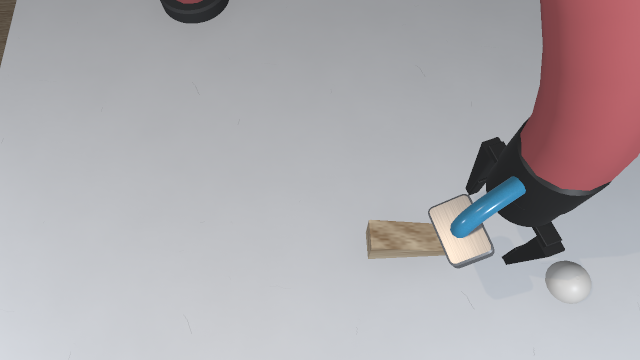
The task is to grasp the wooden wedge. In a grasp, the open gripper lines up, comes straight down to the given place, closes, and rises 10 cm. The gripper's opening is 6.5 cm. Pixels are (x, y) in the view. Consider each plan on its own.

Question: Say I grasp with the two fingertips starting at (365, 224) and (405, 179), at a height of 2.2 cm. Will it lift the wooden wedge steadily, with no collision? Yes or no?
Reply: No

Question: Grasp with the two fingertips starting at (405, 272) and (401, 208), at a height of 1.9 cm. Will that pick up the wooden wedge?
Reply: Yes

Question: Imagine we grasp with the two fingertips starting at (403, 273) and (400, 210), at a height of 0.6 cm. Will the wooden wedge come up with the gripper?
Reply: Yes.

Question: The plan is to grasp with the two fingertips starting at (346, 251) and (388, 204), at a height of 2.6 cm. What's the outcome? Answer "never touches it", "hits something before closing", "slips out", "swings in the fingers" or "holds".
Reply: slips out

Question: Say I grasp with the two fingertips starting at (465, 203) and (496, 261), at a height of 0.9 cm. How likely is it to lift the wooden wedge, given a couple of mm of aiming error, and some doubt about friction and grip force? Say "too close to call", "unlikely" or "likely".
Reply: unlikely

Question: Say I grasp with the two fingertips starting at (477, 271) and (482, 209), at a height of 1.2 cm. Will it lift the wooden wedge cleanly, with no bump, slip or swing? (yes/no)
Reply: no
